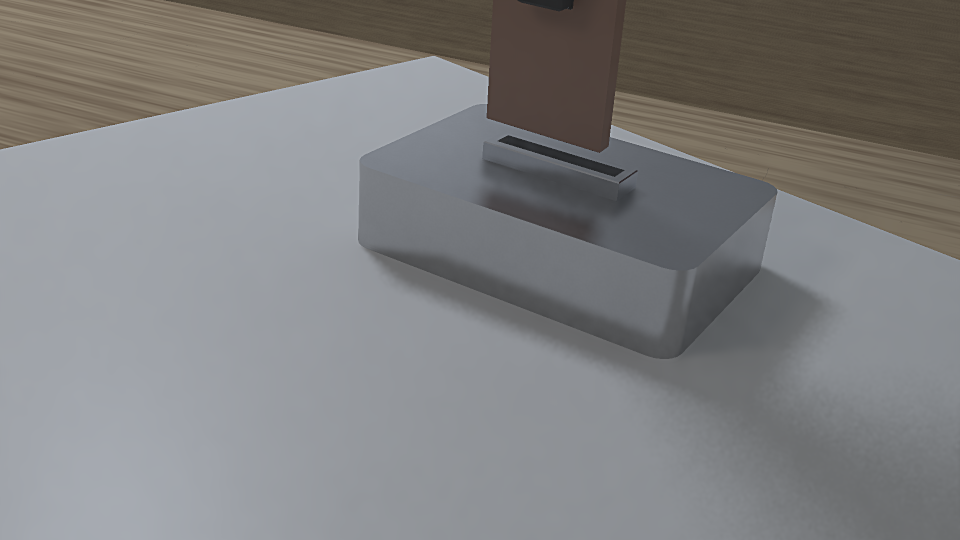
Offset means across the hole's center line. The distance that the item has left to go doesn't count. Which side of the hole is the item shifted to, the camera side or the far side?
The far side, 2.9 mm.
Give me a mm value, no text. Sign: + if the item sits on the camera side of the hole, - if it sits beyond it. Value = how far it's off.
-2.9
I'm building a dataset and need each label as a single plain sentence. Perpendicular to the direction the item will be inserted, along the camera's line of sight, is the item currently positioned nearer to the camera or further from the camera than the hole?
It is positioned further from the camera.
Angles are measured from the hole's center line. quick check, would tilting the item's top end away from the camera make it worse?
no
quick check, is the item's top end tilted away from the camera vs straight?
no
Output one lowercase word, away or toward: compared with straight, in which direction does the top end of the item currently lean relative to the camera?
toward
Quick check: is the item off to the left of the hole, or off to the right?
It's off to the left.
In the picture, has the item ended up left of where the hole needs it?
Yes
